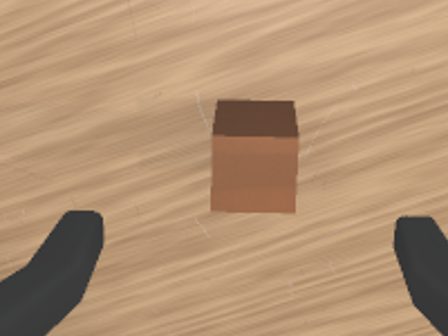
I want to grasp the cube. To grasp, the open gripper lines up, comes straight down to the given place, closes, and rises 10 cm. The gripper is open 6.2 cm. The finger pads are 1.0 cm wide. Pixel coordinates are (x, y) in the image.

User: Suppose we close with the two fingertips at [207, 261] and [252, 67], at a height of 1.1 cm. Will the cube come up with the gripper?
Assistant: Yes
